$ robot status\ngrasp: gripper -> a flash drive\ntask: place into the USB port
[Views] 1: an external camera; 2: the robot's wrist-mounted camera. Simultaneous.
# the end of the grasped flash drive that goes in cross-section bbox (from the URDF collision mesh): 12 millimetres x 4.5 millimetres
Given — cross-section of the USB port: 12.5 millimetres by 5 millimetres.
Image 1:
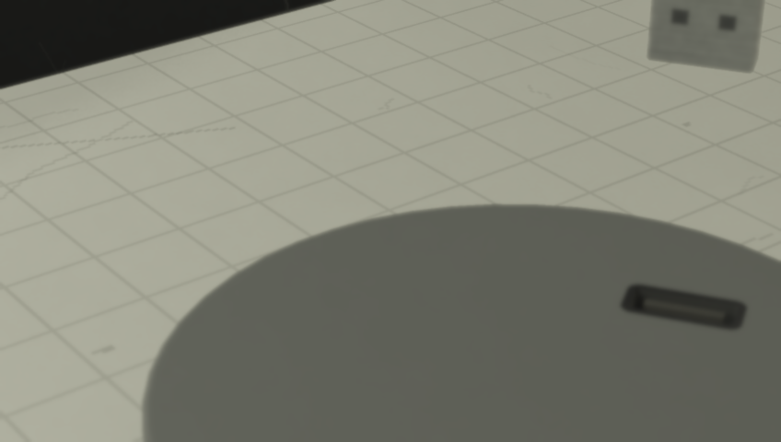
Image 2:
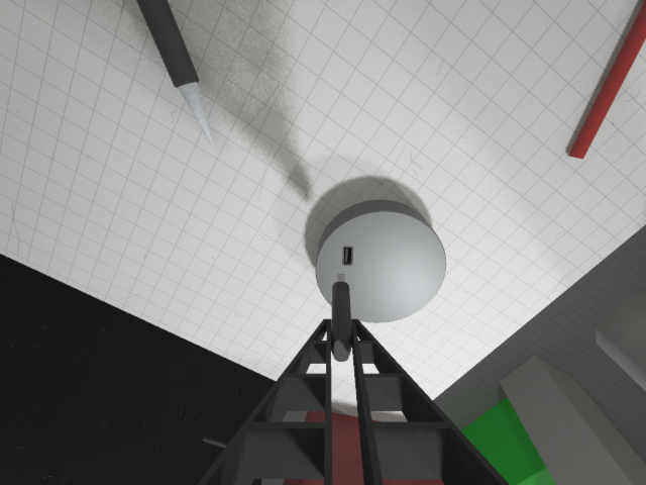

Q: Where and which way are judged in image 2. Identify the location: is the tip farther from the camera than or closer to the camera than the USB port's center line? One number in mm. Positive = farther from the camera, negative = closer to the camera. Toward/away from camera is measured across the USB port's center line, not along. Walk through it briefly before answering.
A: Image 2: tip at [340, 282], USB port at [347, 255]
Image 1: tip at [702, 59], USB port at [683, 306]
Let g be the gap along the axis, d the offset away from image 2's camera, and s the offset to the right in image 2
s ≈ -5.1 mm
In image 2 it looks 14.9 mm out along the axis: 0.47 g + 0.88 d + 0.02 s = 14.9
In image 1 it looks 28.2 mm out along the axis: 0.86 g + 0.03 d - 0.51 s = 28.2
Solving: g = 29.7 mm, d = 1.2 mm
Answer: 1.2

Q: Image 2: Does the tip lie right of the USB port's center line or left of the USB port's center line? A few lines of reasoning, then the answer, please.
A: Tip at [340, 282], USB port at [347, 255]
Gap along the axis ≈ 29.7 mm
Pushed straight in, it lands at [340, 257]
Its miss has a component of 7.8 px left
Scale that way ≈ 1.53 px/mm
Offset = 7.8 / 1.53 = 5.1 mm
Answer: left
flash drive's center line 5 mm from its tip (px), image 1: [706, 18]
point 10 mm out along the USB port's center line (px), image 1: [691, 233]
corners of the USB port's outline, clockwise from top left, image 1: [636, 287], [739, 305], [732, 326], [627, 307]
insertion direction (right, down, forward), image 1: [-0.01, 0.88, 0.47]
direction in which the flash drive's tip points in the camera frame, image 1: [-0.01, 0.88, 0.47]
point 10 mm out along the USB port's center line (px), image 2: [348, 263]
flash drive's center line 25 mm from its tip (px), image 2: [340, 310]
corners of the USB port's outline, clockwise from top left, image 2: [344, 247], [352, 247], [351, 264], [343, 264]
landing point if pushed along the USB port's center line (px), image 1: [678, 284]
